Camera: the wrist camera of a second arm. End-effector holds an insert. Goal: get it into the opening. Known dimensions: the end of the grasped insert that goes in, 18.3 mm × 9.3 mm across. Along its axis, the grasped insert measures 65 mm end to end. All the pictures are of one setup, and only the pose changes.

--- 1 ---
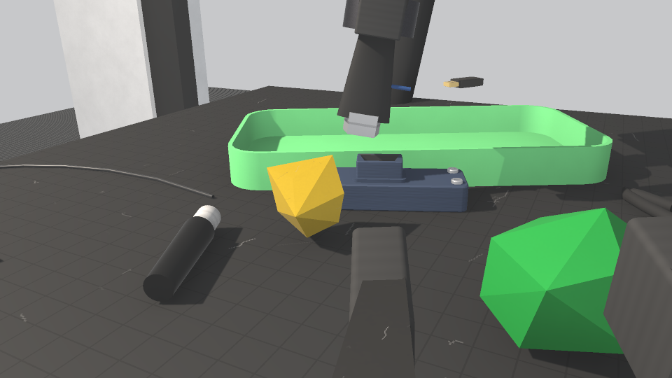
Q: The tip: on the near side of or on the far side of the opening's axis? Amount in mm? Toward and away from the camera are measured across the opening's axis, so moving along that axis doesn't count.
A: 0 mm
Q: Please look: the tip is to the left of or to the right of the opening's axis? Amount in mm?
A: Left, 10 mm
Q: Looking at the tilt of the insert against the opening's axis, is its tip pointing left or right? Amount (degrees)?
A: Left, 9°
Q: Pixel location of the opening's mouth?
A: (379, 157)
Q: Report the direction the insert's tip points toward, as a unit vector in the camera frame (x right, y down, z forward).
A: [-0.15, 0.94, 0.30]

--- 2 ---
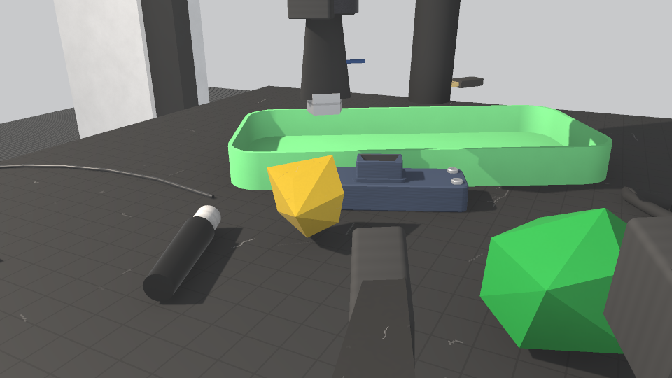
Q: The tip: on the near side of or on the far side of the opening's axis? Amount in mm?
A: Far side, 13 mm
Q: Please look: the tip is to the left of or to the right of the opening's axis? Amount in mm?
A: Left, 27 mm
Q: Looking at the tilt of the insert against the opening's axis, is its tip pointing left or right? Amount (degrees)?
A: 0°
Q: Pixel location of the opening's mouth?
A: (379, 157)
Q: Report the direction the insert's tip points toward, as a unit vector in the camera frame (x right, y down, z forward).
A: [0.01, 0.93, 0.36]

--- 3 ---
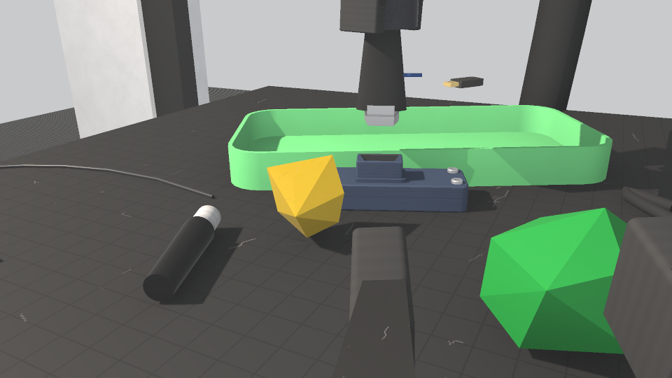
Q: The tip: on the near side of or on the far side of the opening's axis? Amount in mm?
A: Far side, 18 mm
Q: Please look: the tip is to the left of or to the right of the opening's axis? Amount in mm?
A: 0 mm
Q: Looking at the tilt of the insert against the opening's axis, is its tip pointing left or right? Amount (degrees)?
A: 0°
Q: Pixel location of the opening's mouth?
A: (379, 157)
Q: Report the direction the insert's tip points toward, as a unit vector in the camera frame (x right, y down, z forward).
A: [0.02, 0.92, 0.40]

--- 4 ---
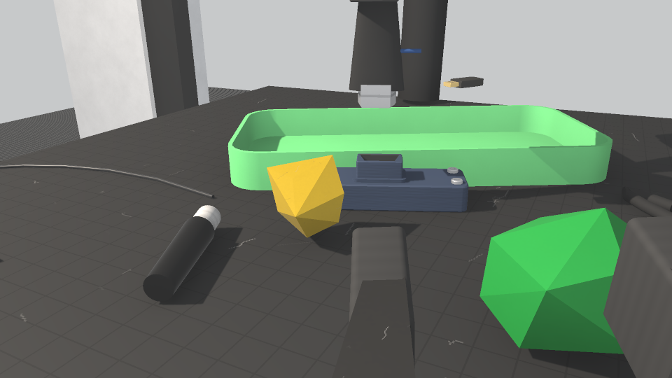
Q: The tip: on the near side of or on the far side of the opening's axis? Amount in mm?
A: Near side, 4 mm
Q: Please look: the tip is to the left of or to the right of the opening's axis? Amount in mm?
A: Left, 2 mm
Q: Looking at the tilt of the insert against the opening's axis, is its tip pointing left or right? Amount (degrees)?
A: 0°
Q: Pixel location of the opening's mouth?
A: (379, 157)
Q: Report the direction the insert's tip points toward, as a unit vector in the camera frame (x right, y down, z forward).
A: [0.01, 0.93, 0.36]
